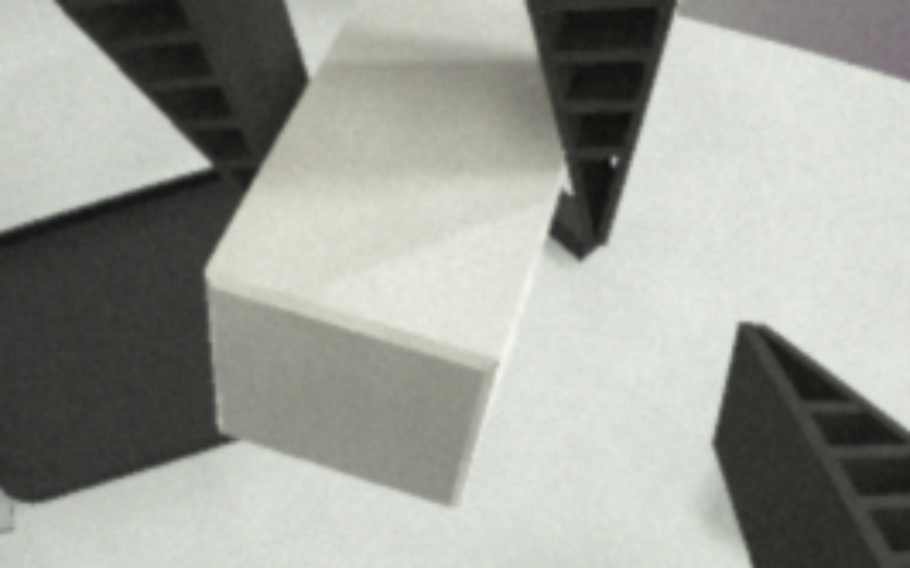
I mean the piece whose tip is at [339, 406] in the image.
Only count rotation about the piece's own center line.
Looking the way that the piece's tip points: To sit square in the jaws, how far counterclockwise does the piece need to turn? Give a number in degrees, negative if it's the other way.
-22
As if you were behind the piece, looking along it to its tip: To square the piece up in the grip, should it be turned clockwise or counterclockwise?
clockwise
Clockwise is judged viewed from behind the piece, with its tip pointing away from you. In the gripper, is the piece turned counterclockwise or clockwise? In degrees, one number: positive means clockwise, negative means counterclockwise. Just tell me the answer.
-22
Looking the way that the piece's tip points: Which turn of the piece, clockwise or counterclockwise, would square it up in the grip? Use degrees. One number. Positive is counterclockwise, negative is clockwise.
-22
